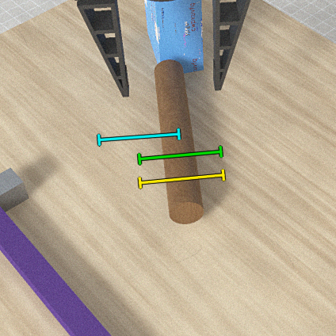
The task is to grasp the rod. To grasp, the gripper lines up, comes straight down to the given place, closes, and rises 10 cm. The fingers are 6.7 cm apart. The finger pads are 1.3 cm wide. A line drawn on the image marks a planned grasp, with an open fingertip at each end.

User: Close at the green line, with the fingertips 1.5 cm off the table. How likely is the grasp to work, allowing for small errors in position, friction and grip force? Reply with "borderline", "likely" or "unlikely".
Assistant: likely
